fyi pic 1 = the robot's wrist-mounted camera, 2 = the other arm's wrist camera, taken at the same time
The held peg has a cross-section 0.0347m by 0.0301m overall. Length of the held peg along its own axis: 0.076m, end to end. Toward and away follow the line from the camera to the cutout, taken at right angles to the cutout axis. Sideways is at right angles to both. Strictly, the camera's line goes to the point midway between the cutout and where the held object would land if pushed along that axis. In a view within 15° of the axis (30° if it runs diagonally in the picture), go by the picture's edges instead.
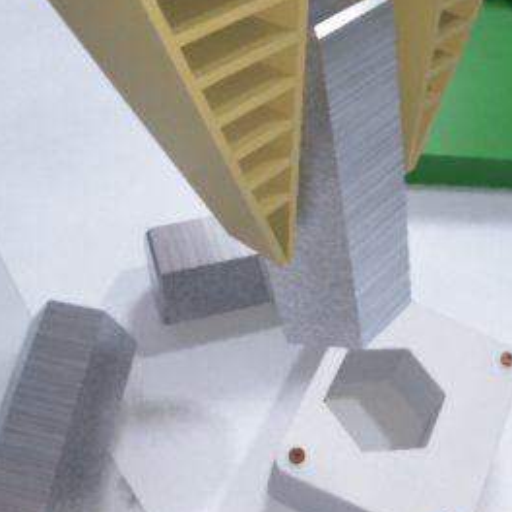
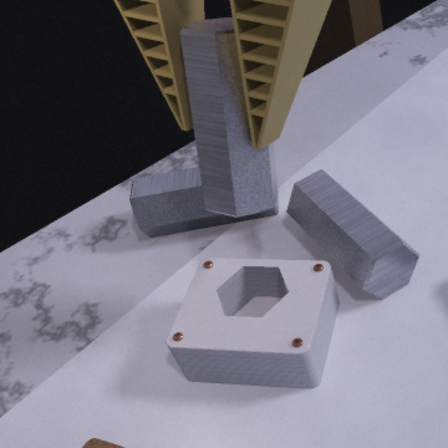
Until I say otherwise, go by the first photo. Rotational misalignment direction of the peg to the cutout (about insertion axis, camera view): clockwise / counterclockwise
clockwise
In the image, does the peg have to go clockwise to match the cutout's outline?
No.
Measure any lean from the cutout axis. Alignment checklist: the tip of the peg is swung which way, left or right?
right
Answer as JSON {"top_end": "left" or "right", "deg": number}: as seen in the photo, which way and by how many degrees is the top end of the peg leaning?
{"top_end": "left", "deg": 18.9}
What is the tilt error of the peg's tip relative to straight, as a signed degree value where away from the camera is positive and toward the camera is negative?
-3.9°
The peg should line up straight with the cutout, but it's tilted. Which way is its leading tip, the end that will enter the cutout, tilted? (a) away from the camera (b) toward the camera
b
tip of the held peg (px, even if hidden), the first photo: [338, 300]
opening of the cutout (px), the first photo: [386, 398]
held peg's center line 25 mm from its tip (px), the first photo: [325, 220]
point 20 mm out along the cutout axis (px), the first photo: [404, 365]
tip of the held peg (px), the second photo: [242, 202]
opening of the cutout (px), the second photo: [252, 290]
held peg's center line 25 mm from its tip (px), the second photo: [236, 149]
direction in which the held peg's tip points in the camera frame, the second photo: [0.01, 0.87, 0.50]
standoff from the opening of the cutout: 35.9 mm
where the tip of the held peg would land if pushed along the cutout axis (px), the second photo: [262, 258]
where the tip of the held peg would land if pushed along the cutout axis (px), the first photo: [316, 368]
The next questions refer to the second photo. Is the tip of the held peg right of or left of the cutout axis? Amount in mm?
right, 9.7 mm
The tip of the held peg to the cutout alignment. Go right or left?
left
